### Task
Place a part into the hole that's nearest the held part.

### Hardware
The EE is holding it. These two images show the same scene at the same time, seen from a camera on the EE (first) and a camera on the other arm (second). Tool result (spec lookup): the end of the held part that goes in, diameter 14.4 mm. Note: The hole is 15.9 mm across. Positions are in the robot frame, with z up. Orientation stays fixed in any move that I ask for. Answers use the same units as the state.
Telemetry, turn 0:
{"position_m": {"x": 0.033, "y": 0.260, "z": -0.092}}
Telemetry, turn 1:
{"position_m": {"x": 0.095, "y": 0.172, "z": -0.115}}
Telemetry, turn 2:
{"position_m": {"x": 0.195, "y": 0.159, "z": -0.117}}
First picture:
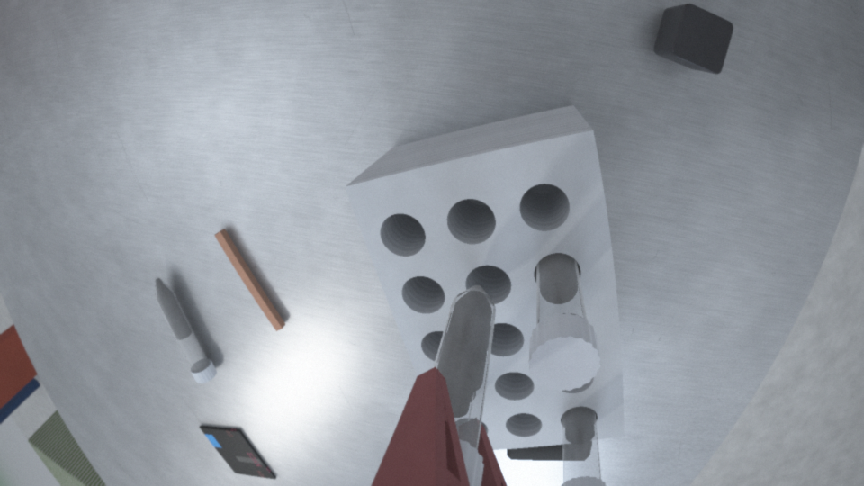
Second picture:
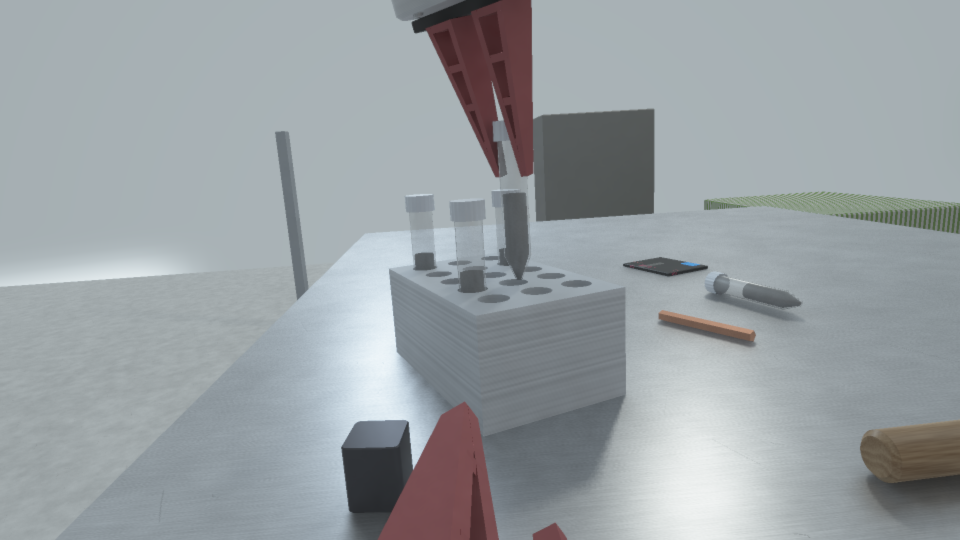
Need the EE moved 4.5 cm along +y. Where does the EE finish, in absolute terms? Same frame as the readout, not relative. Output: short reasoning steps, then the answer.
Now at {"x": 0.195, "y": 0.159, "z": -0.117}
Move by {"x": 0.000, "y": 0.045, "z": 0.000}
x: 0.195 + 0.000 = 0.195
y: 0.159 + 0.045 = 0.204
z: -0.117 + 0.000 = -0.117
Answer: {"x": 0.195, "y": 0.204, "z": -0.117}
